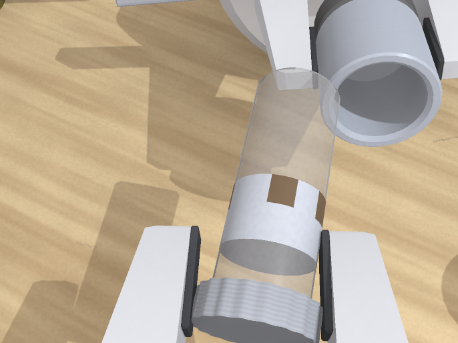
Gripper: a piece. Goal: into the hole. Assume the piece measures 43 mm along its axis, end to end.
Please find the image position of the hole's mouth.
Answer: (380, 104)

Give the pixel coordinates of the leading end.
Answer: (298, 91)

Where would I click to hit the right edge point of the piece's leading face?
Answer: (336, 92)

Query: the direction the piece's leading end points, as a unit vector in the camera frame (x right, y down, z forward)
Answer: [0.18, -0.87, 0.47]

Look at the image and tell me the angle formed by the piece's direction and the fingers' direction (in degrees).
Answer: 9.5 degrees

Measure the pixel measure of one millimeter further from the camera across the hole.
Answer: 4.2

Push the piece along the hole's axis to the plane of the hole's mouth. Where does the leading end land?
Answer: (298, 84)

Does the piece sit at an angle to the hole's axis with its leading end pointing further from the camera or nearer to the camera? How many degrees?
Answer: Nearer, 13.8 degrees

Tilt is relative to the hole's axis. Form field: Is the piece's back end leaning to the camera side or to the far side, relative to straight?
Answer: The back end leans 13.8° to the far side.

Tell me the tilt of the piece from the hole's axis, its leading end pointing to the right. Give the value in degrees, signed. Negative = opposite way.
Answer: 12.2

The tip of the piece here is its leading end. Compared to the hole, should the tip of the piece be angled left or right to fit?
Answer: Left.

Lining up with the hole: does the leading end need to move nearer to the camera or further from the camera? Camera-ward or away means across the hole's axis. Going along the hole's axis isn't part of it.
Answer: Further

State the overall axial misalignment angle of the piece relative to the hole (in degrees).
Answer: 18.4 degrees
